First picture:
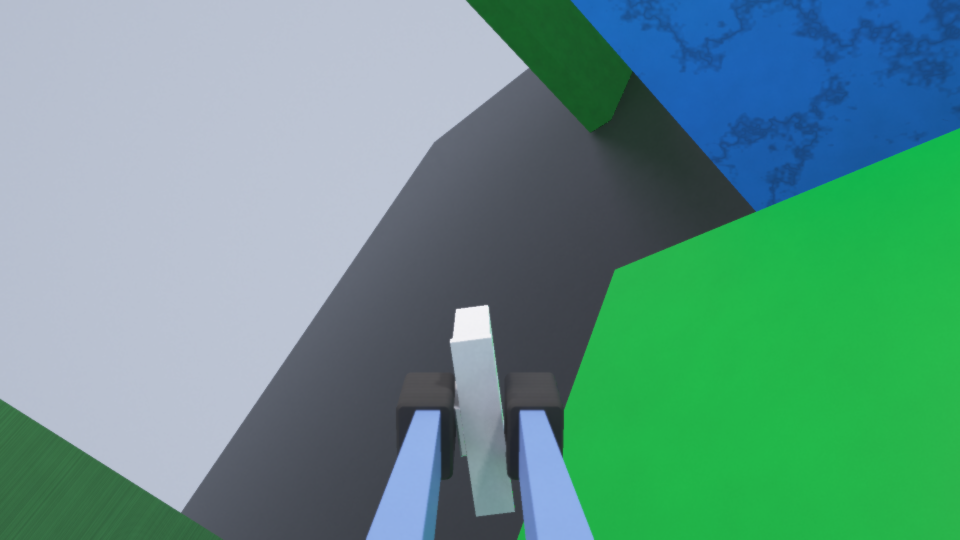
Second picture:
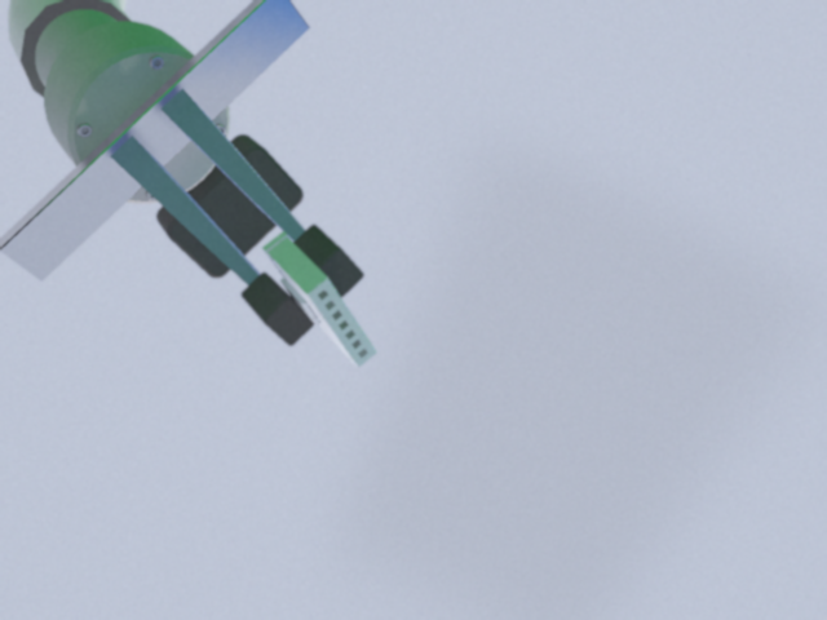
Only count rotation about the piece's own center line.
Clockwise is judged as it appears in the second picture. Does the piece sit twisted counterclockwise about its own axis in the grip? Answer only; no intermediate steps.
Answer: no
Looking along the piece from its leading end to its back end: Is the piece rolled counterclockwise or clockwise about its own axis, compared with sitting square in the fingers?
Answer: clockwise
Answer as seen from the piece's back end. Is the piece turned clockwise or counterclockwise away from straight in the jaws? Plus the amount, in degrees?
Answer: counterclockwise, 8 degrees
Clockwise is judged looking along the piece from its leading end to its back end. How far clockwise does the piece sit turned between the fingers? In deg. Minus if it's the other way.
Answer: 8
